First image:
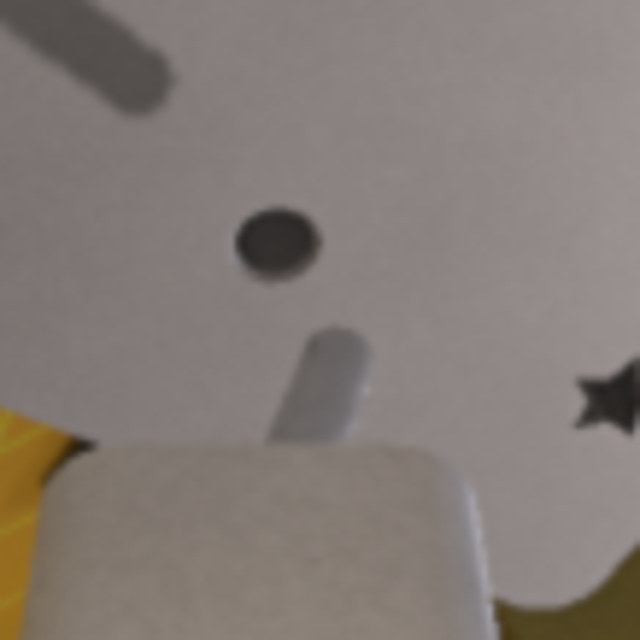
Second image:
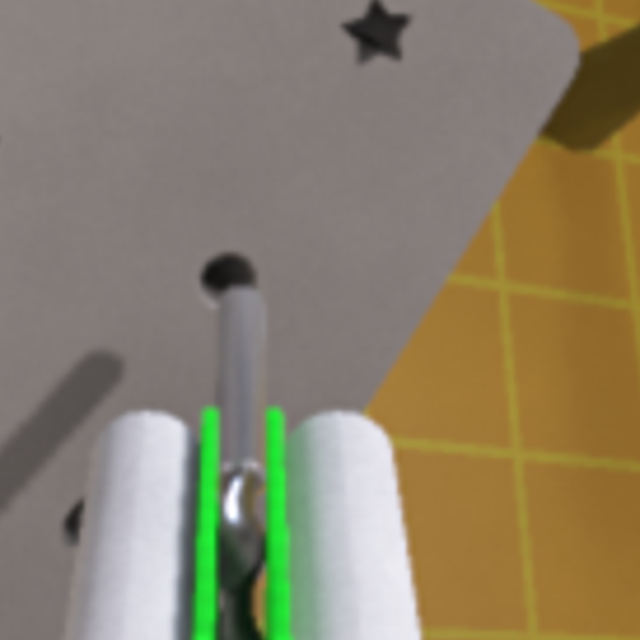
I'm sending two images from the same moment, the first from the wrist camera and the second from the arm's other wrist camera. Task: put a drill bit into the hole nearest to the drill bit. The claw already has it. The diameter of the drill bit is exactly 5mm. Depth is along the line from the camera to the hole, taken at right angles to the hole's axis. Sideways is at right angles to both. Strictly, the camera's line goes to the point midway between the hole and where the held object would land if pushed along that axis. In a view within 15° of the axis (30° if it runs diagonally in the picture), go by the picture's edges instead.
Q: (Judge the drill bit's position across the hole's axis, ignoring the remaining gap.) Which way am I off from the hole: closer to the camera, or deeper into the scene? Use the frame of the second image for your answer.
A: Closer to the camera.
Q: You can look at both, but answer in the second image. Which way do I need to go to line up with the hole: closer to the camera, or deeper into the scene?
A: Deeper into the scene.
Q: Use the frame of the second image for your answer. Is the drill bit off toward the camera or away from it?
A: toward
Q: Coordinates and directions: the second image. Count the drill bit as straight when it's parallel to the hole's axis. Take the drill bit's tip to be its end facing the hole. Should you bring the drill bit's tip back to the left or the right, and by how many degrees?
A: The left, 16.1°
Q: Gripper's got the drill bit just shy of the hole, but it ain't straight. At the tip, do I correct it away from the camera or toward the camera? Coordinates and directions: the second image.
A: Away
